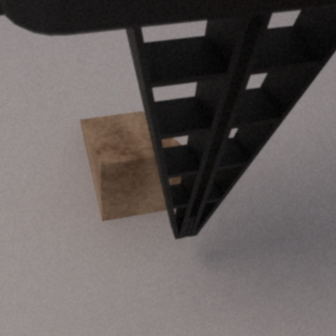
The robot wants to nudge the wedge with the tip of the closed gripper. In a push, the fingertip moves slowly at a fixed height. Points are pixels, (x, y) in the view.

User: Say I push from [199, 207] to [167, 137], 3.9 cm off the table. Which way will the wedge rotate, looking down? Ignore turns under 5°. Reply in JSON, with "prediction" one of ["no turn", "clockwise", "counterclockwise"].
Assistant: {"prediction": "counterclockwise"}
